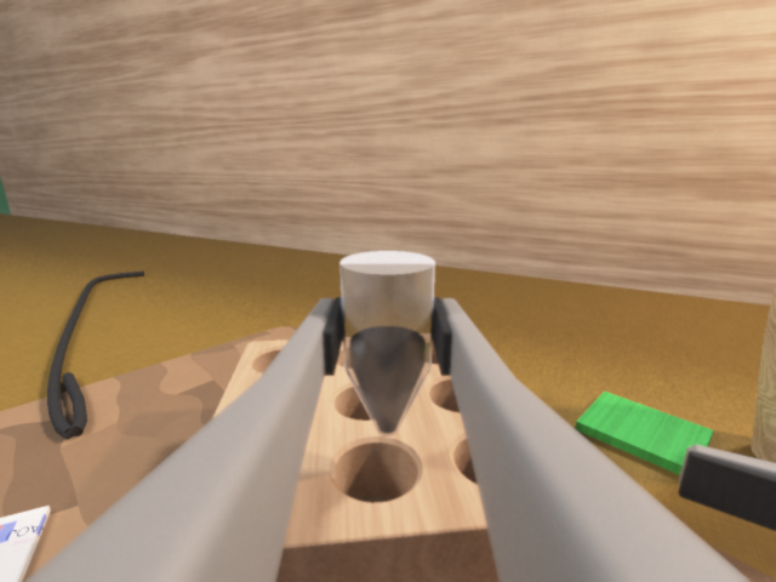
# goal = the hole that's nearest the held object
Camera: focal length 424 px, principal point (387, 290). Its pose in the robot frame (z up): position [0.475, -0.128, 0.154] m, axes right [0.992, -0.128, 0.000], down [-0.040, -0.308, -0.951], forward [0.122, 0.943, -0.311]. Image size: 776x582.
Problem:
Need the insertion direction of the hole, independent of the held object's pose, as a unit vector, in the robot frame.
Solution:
[0.00, 0.00, -1.00]
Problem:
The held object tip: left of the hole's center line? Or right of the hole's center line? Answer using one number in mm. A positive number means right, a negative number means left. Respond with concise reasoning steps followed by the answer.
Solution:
Tip at (387, 430), hole at (376, 466)
Gap along the axis ≈ 14.1 mm
Pushed straight in, it lands at (387, 465)
Its miss has a component of 11.6 px right
Scale that way ≈ 2.98 px/mm
Offset = 11.6 / 2.98 = 3.9 mm
Final answer: 3.9
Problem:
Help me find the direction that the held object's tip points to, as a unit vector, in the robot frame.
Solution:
[0.00, 0.00, -1.00]
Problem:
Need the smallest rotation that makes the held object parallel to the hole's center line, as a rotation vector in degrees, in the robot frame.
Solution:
[0, 0, 0]
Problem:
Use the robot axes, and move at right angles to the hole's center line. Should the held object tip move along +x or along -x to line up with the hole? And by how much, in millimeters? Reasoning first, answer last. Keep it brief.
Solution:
Move right ≈ -3.9 mm, along [0.99, -0.11, 0.00]
Move farther from the camera ≈ -0.2 mm, along [0.11, 0.99, 0.00]
x: -3.9 × 0.99 + -0.2 × 0.11 = -3.9 mm
Final answer: -x, 3.9 mm
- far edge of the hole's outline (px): (376, 439)
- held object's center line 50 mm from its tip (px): (387, 283)
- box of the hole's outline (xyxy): [333, 439, 418, 499]
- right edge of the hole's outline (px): (418, 465)
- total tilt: 0 degrees
